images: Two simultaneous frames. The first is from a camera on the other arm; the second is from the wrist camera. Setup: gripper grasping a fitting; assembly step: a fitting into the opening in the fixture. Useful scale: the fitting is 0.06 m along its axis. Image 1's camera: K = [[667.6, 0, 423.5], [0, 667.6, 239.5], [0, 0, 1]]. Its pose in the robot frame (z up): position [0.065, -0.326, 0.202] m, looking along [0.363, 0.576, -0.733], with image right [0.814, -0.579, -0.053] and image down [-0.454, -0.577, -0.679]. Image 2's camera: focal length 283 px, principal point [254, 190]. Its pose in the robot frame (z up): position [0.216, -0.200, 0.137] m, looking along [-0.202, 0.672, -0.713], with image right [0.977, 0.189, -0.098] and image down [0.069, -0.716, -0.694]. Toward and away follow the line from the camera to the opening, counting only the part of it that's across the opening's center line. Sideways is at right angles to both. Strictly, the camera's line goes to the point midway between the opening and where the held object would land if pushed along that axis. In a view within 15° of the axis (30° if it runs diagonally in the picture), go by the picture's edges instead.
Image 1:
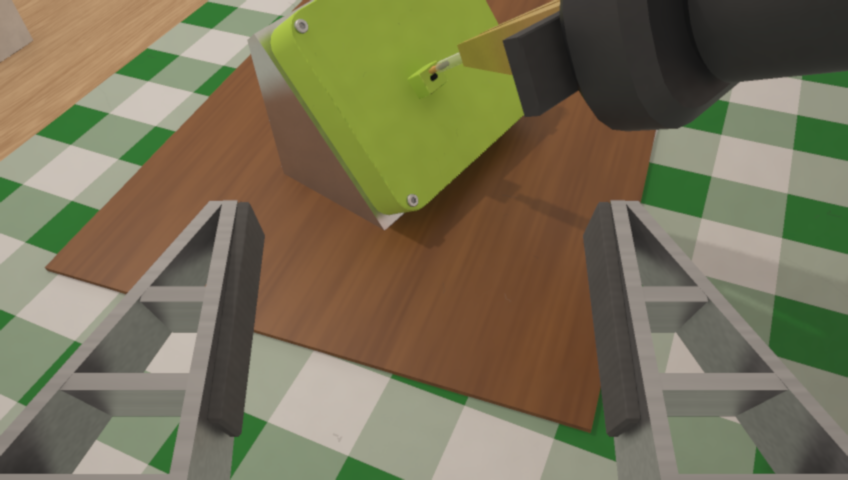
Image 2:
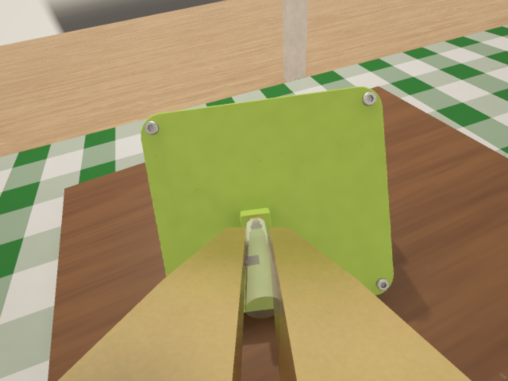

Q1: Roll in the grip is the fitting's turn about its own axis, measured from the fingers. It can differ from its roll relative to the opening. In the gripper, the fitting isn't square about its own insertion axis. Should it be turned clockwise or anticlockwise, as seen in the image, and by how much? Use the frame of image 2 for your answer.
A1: clockwise, 9°

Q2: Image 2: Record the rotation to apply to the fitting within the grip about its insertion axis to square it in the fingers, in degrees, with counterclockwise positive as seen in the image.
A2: -9°

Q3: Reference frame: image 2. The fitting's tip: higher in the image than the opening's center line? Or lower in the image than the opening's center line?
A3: higher

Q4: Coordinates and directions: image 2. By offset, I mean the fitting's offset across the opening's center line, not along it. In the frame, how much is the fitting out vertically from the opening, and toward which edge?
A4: 2.7 mm, toward the top edge

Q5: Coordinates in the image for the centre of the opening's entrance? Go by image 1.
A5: [434, 77]

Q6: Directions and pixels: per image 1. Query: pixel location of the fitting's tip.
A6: [432, 70]

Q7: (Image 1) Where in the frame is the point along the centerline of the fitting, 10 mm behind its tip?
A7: [447, 63]

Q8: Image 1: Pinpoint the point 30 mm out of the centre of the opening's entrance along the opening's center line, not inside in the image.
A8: [483, 55]

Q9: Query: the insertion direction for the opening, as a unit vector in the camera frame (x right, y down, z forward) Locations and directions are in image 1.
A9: [-0.59, 0.07, 0.81]

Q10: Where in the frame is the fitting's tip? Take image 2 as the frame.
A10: [255, 219]

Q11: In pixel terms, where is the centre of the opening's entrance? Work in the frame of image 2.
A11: [256, 225]

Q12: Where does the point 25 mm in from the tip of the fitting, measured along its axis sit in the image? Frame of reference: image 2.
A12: [257, 241]

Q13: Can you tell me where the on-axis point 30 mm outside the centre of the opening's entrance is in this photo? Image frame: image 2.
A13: [258, 253]

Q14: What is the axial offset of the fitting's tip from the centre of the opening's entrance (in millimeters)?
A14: 1.2 mm

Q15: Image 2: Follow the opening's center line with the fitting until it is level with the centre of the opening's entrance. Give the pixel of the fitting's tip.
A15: [255, 218]

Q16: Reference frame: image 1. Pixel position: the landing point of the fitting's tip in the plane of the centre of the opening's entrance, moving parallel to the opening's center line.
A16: [430, 71]

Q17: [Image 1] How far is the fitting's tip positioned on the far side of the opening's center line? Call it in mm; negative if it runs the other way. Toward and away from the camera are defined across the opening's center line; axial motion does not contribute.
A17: -0.6
